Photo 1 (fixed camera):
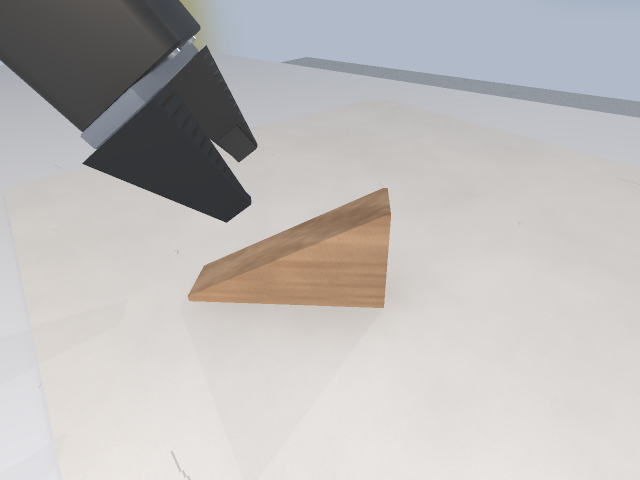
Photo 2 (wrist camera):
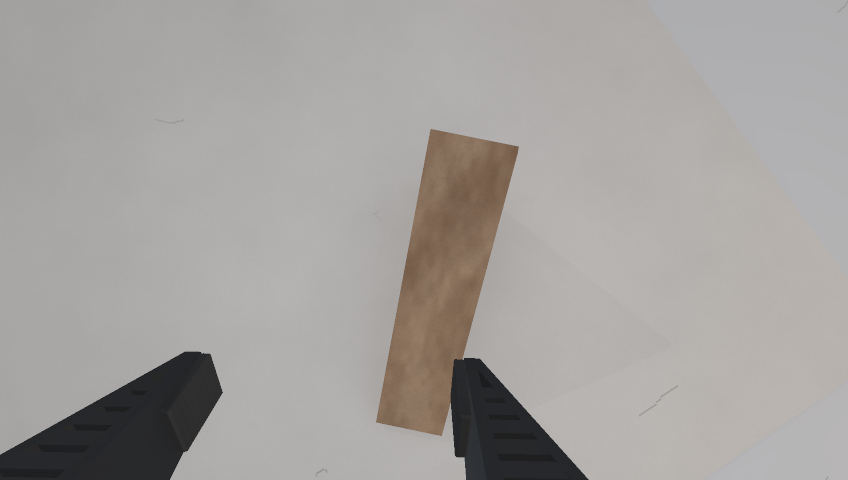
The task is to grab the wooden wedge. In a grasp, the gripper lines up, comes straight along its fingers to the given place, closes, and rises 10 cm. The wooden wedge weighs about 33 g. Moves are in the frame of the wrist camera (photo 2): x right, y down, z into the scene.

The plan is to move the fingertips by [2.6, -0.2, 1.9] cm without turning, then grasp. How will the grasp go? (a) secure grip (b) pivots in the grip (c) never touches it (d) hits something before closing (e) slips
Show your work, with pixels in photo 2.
Open fingertips: [343, 341] and [533, 346]
Their height above the table: 2.9 cm
Way in: clear.
Between the pads: nothing. They close 0.6 cm short of it.
Answer: c
